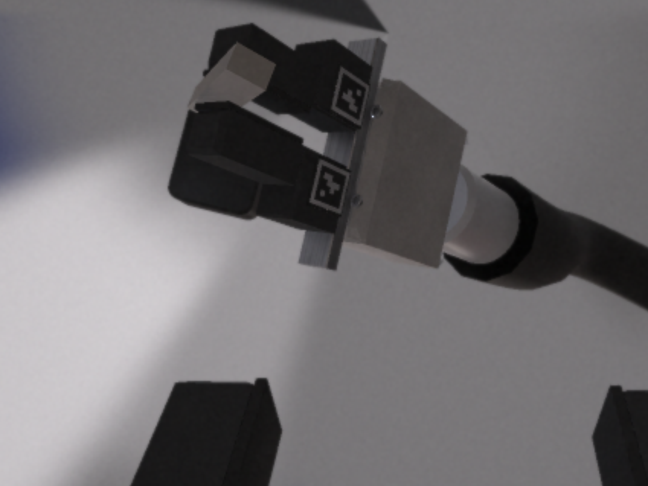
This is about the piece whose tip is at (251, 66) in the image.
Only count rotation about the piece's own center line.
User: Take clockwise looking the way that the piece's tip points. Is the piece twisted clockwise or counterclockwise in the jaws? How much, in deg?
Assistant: 7° counterclockwise
